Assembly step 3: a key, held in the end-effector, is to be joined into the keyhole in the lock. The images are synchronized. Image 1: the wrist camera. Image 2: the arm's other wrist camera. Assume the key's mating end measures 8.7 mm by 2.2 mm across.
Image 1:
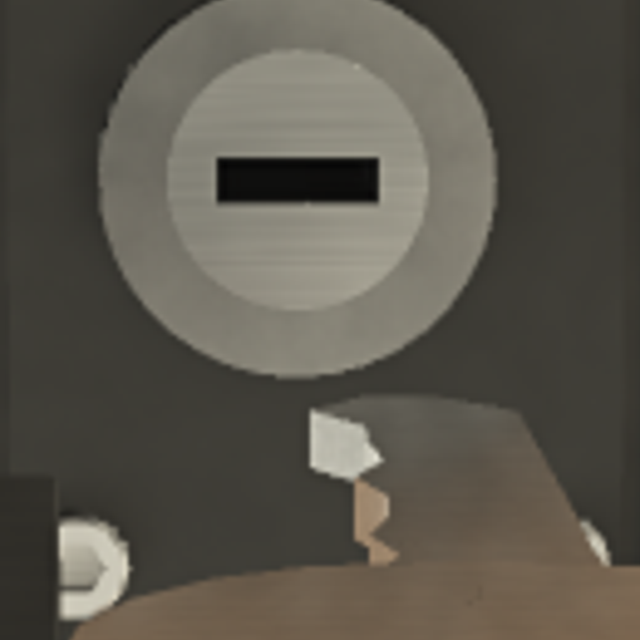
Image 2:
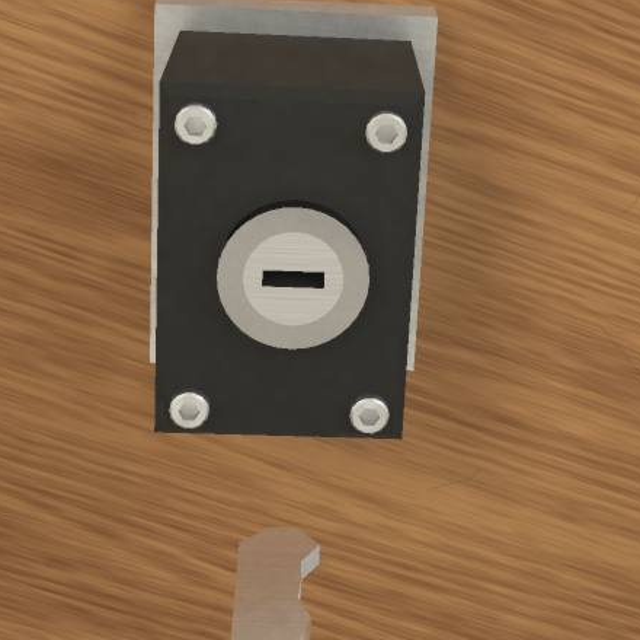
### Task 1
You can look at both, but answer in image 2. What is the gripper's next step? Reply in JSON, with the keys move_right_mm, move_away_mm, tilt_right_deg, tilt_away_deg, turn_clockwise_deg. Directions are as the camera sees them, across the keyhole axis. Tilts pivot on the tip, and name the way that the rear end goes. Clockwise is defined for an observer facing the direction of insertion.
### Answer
{"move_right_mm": 0.0, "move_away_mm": 0.0, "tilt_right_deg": 0, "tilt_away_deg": 0, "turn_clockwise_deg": 0}
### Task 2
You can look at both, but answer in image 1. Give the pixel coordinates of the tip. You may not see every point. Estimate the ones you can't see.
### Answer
(398, 423)
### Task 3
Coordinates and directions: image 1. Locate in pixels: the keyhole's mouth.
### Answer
(297, 180)
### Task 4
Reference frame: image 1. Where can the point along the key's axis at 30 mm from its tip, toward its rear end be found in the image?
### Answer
(475, 613)
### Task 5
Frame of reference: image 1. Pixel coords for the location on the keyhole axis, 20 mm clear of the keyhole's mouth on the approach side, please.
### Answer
(320, 235)
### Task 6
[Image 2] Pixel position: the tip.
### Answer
(283, 536)
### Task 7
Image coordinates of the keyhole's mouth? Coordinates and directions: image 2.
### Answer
(293, 279)
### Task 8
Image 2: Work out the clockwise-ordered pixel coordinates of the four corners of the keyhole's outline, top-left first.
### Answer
(262, 269), (324, 272), (323, 288), (261, 286)
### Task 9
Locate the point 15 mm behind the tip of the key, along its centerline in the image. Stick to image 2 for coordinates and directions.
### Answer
(280, 628)
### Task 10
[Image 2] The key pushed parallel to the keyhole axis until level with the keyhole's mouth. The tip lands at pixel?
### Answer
(293, 279)
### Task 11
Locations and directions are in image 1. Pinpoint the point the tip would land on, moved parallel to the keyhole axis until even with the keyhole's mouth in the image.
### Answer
(297, 179)
